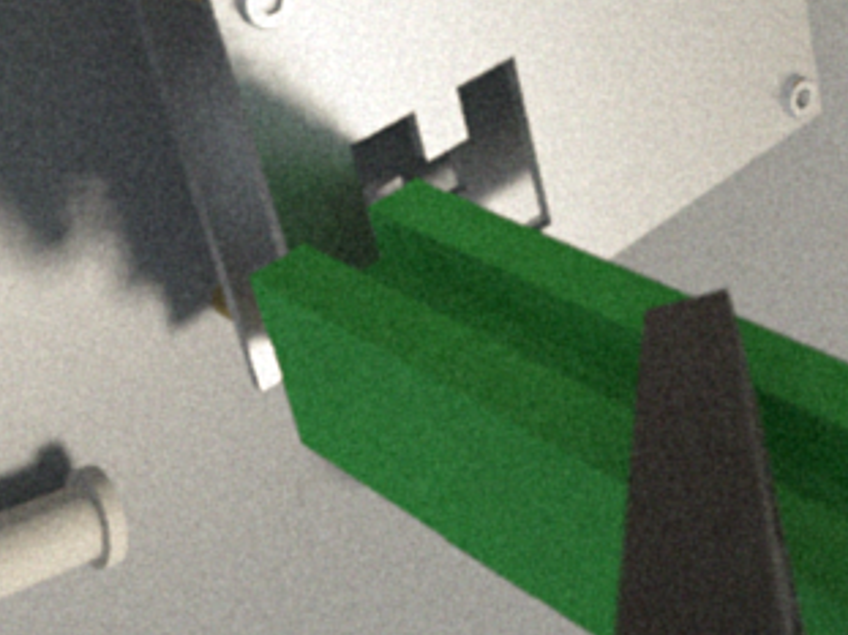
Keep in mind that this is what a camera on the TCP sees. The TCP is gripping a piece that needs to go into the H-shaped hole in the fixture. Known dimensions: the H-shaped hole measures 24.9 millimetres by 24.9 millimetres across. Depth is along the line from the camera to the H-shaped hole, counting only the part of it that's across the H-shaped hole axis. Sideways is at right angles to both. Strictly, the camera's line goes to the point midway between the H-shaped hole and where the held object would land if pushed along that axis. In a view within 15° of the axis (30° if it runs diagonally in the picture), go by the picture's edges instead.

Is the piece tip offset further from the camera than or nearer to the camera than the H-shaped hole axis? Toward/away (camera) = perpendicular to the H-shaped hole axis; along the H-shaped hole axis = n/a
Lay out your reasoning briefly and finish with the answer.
Leading end at (357, 307), H-shaped hole at (457, 187)
Gap along the axis ≈ 4.2 mm
Pushed straight in, it lands at (337, 296)
Its miss has a component of 58.2 px nearer to the camera
Scale that way ≈ 6.44 px/mm
Offset = 58.2 / 6.44 = 9.0 mm
Answer: nearer
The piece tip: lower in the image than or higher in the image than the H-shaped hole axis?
lower
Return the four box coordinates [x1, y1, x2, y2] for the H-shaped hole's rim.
[354, 61, 548, 317]
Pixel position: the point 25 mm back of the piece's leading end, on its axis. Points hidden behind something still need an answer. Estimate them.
(495, 381)
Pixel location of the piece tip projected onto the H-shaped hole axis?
(478, 195)
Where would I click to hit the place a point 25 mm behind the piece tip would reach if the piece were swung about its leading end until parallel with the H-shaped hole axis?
(494, 380)
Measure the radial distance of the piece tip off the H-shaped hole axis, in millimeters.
19.5
